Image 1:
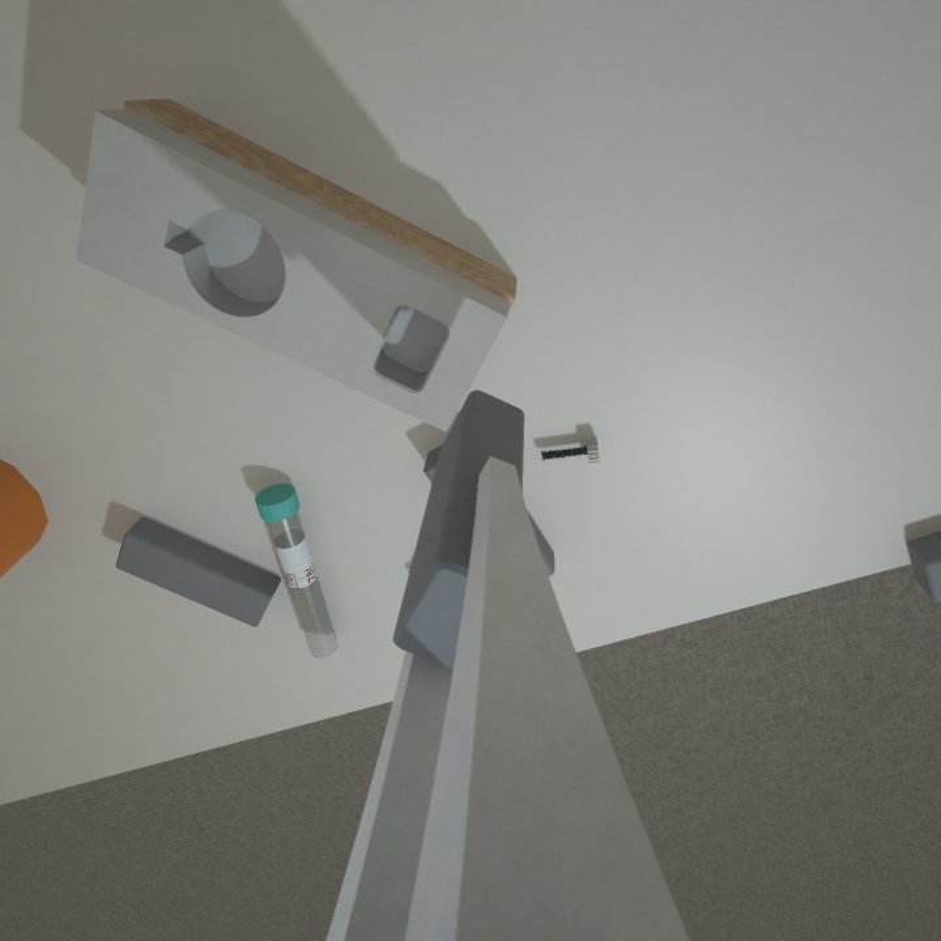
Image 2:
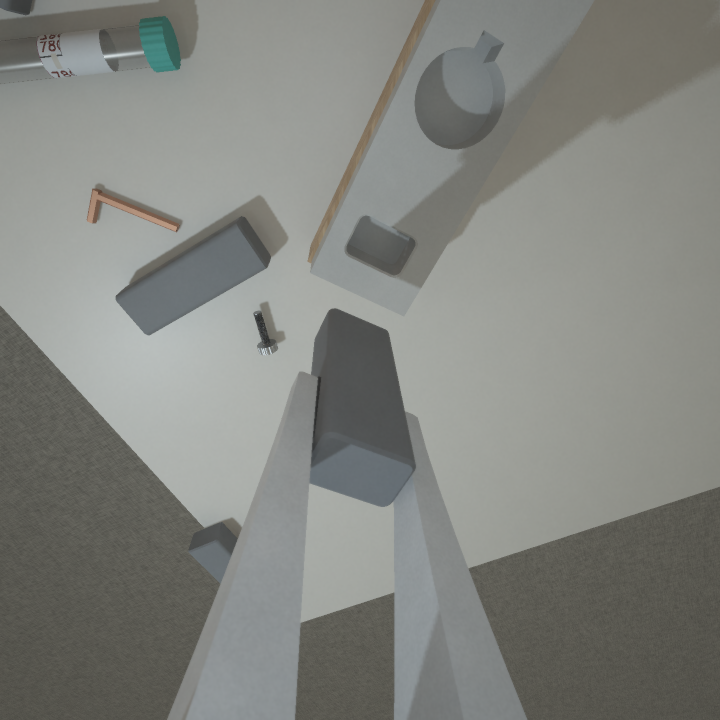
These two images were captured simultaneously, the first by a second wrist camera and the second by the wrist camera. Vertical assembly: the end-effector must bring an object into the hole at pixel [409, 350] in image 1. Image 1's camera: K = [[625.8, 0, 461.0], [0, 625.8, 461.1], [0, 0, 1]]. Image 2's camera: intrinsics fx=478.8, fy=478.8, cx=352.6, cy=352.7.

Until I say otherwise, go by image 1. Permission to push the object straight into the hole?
No. Move the object 31.2 mm to the left and 5.4 mm nearer to the camera. Then slide it straight in.
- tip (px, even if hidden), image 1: (481, 433)
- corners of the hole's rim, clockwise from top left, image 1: (399, 303), (450, 328), (418, 393), (370, 371)
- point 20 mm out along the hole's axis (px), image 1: (399, 372)
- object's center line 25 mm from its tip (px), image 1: (475, 475)
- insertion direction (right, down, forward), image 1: [0.10, -0.52, 0.85]
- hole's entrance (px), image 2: (381, 247)
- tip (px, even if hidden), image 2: (351, 336)
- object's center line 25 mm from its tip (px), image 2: (353, 366)
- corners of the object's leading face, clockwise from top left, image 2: (332, 308), (387, 331), (370, 363), (315, 341)
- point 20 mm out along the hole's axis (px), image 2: (384, 260)
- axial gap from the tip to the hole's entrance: 34.8 mm
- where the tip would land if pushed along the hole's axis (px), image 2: (350, 304)
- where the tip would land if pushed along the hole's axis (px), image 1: (488, 388)
